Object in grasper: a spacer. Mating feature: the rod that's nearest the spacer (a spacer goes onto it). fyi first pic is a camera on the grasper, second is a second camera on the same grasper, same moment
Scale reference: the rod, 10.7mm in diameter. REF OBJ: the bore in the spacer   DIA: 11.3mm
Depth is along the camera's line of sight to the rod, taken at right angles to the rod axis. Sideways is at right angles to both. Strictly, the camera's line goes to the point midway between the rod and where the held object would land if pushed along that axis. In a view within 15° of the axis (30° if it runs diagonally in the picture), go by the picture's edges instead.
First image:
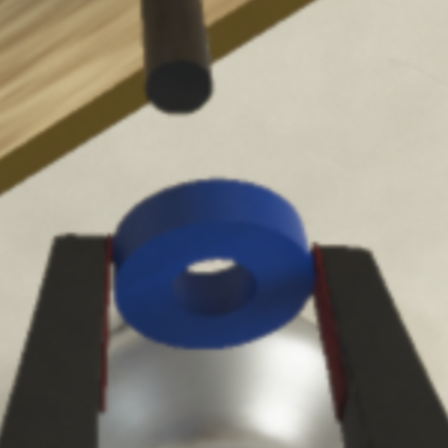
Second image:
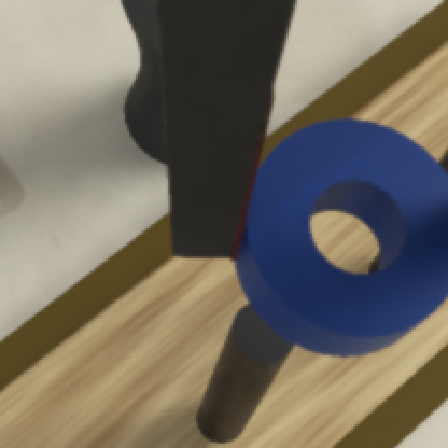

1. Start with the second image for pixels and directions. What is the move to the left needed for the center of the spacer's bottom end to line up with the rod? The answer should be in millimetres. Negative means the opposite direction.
3.8

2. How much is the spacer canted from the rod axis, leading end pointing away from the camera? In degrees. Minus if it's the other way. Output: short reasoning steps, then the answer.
If it were straight, the spacer would be seen about 34° from end-on
It's seen about 31° from end-on
Its rear end leans 34 - 31 = 3° nearer to the camera, so its leading end points further from the camera
=> 3

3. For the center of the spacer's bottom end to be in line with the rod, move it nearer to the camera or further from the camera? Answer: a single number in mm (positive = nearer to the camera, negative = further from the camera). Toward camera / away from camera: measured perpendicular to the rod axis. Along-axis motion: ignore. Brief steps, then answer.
The second image: leading end at [336, 254], rod at [264, 330]
The first image: leading end at [207, 244], rod at [179, 88]
Let g be the gap along the axis, d the offset away from the second image's camera, and s the offset to the right in the second image
s ≈ 3.8 mm
In the second image it looks 11.9 mm out along the axis: 0.46 g + 0.89 d - 0.03 s = 11.9
In the first image it looks 21.2 mm out along the axis: 0.6 g - 0.63 d + 0.49 s = 21.2
Solving: g = 30.1 mm, d = -2.0 mm
=> -2.0
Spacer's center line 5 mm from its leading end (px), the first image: [211, 274]
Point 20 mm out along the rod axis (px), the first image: [187, 174]
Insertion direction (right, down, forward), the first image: [-0.01, -0.56, 0.83]
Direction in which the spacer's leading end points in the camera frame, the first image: [-0.04, -0.62, 0.78]
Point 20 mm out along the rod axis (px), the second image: [295, 268]
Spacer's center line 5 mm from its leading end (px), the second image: [351, 236]
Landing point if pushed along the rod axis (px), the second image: [280, 352]
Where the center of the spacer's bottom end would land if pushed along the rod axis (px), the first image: [192, 107]

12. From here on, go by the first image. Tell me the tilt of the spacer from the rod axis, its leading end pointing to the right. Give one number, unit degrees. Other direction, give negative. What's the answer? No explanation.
-1
